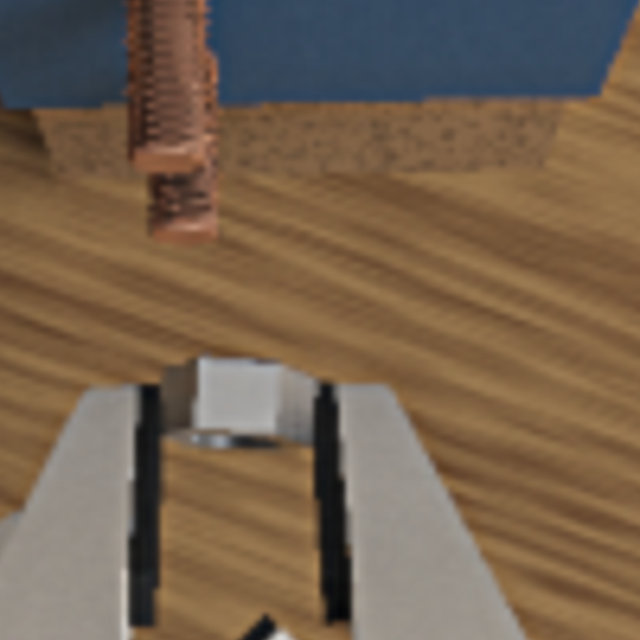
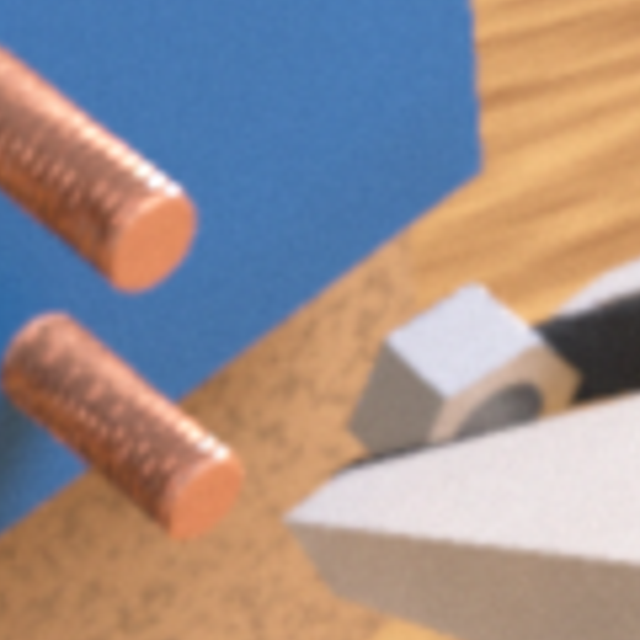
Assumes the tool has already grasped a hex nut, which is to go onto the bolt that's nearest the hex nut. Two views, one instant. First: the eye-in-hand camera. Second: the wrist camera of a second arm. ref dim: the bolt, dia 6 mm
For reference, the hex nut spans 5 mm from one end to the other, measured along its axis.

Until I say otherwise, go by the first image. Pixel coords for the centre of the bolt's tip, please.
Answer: [167, 163]
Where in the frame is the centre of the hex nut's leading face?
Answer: [240, 371]
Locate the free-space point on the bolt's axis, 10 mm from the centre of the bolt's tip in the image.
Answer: [168, 299]
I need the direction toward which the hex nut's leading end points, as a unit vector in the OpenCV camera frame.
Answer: [0.07, -0.98, 0.18]
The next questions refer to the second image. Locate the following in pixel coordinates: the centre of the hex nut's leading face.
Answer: [430, 371]
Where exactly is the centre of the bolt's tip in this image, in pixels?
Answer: [154, 244]
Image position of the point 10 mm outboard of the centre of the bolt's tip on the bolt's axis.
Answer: [286, 352]
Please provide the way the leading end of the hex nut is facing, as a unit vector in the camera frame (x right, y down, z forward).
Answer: [-0.65, -0.64, 0.41]
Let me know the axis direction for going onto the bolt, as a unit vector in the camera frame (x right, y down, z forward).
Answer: [-0.71, -0.60, 0.38]
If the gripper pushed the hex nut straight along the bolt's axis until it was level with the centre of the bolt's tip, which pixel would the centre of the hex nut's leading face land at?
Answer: [231, 212]
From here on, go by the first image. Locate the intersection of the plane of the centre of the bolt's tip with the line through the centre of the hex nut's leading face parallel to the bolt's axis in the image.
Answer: [237, 168]
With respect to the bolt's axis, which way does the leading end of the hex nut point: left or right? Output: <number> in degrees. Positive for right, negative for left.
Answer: +5
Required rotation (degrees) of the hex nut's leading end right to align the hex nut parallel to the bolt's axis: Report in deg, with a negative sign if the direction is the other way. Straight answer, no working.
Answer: -5
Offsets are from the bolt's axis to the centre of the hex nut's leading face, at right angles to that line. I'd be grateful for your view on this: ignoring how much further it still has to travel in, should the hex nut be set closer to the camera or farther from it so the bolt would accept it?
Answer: closer
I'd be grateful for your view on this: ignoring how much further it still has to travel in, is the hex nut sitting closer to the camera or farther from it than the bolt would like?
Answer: farther
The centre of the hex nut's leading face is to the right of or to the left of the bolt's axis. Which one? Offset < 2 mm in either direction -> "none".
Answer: right
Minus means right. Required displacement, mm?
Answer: 5.1 mm
